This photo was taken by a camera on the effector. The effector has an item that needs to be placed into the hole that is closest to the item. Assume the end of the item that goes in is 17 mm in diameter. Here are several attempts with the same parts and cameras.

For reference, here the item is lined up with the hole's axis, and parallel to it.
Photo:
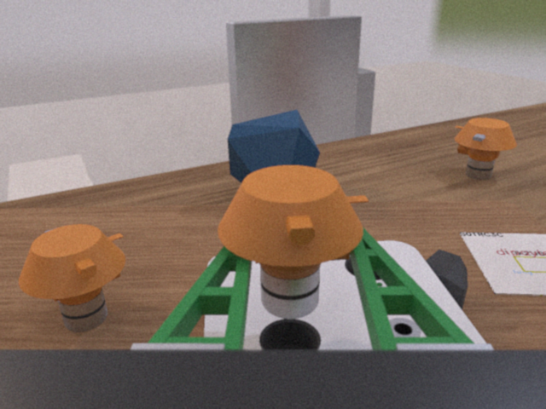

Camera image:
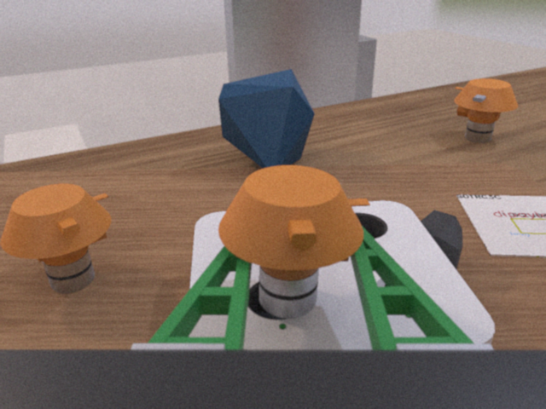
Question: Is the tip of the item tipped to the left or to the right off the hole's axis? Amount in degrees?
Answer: 2° left
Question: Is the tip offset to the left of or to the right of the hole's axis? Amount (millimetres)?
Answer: 3.1 mm right
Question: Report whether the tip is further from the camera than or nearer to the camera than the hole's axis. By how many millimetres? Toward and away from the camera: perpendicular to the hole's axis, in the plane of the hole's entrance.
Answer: 1.6 mm nearer
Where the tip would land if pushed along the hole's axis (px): x=287, y=300
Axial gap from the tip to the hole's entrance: 0.5 mm

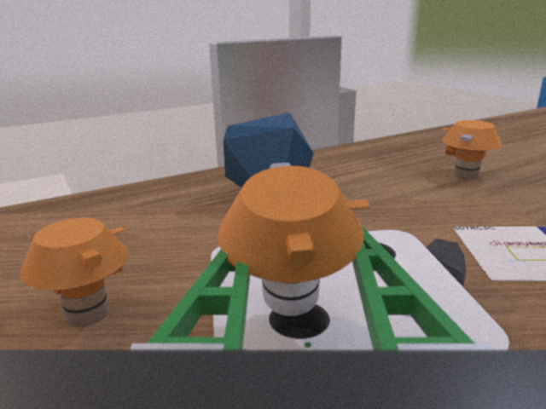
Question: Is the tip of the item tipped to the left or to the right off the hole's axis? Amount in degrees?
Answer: 0°
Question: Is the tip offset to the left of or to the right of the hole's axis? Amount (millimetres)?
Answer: 2.6 mm left
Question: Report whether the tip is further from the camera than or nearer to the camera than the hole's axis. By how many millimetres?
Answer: 0.6 mm nearer
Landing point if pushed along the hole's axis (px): x=291, y=319
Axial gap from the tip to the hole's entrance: 9.3 mm

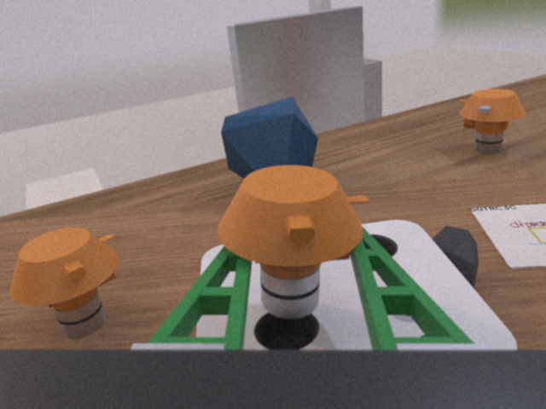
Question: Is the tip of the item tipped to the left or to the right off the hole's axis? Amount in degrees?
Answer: 5° left
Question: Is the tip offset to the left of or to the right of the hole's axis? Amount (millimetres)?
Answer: 1.9 mm right
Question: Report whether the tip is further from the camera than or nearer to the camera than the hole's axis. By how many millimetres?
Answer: 5.0 mm further
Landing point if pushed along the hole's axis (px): x=291, y=316
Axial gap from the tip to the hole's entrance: 5.8 mm

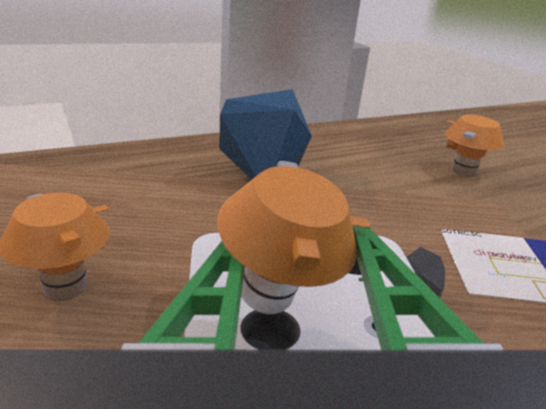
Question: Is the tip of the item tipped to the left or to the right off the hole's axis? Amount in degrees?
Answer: 10° left
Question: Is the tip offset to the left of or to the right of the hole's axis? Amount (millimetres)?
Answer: 2.6 mm left
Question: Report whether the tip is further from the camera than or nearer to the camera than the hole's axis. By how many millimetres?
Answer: 1.4 mm further
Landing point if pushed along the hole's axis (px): x=262, y=324
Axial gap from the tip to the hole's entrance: 13.4 mm

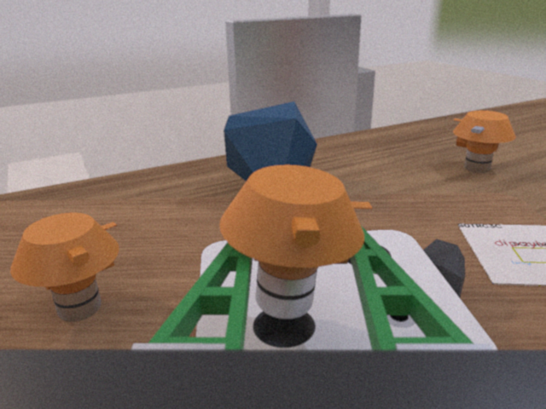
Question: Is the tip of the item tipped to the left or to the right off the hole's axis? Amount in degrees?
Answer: 5° left
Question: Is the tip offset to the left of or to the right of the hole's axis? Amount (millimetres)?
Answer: 0.0 mm
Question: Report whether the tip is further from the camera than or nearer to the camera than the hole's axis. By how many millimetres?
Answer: 0.0 mm
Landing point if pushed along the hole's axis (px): x=284, y=325
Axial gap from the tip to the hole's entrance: 9.5 mm

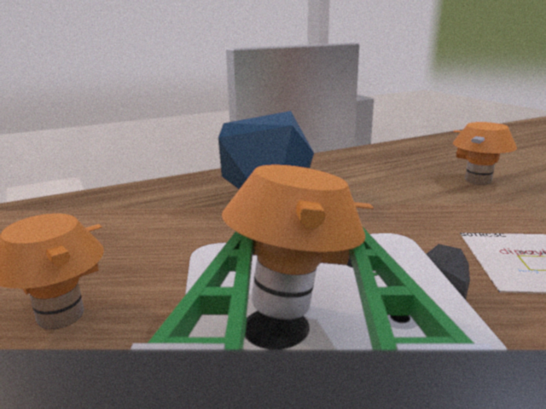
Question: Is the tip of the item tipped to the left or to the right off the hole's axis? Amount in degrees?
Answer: 9° left
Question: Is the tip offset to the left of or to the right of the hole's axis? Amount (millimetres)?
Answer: 1.3 mm right
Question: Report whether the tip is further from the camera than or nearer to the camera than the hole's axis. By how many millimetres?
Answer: 4.9 mm further
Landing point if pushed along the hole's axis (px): x=280, y=316
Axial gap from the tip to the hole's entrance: 4.2 mm

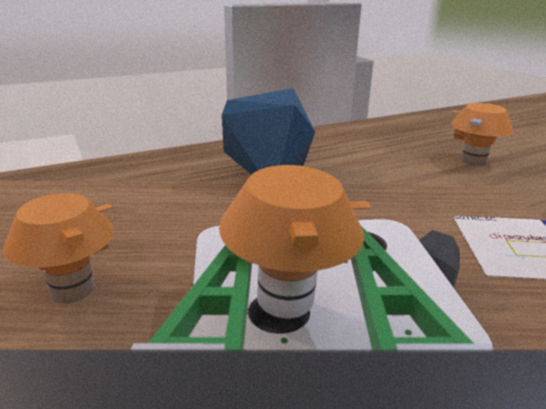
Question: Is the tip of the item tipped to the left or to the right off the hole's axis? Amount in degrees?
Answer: 2° left
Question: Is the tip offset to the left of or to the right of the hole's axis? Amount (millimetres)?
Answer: 1.8 mm right
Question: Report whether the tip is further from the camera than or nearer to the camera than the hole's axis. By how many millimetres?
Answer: 0.6 mm nearer
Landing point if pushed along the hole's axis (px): x=284, y=313
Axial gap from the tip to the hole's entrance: 5.4 mm
